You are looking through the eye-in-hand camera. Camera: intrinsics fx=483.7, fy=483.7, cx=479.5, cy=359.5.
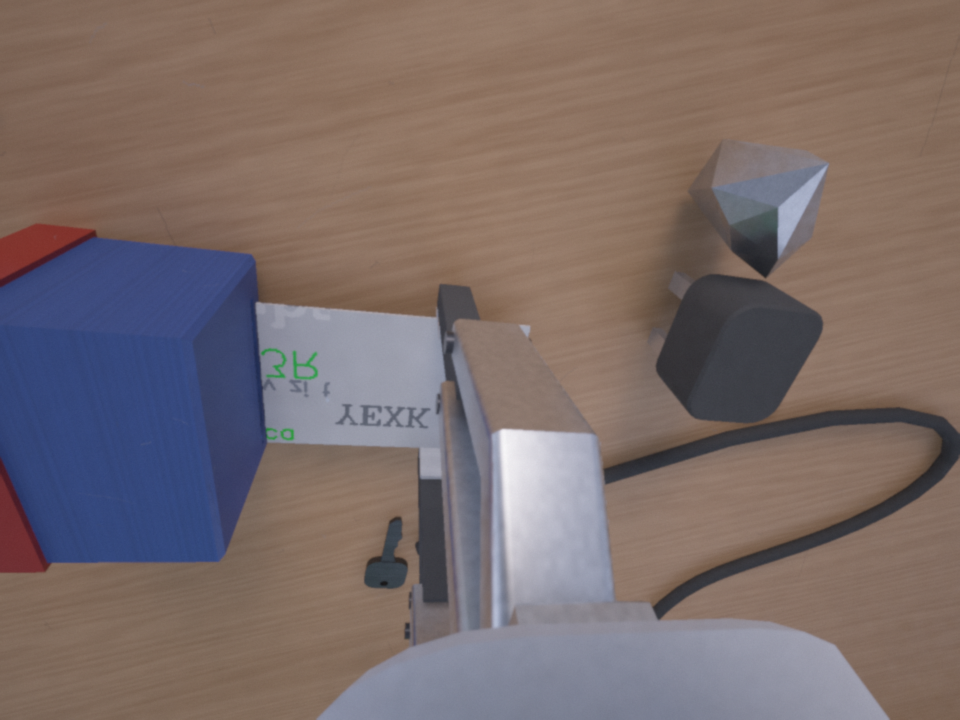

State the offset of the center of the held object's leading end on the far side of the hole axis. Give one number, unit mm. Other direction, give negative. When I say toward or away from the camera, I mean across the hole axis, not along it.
-0.1
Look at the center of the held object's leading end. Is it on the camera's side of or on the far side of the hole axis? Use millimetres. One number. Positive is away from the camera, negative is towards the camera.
-0.1
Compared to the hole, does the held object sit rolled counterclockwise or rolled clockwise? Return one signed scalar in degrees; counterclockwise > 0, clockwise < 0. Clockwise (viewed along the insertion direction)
0
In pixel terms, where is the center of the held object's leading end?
[261, 378]
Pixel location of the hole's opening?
[257, 377]
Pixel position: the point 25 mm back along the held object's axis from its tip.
[340, 382]
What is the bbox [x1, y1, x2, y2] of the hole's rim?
[251, 301, 263, 441]
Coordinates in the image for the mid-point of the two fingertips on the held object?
[441, 381]
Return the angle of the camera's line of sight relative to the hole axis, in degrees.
76
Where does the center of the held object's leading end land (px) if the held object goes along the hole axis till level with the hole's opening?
[257, 377]
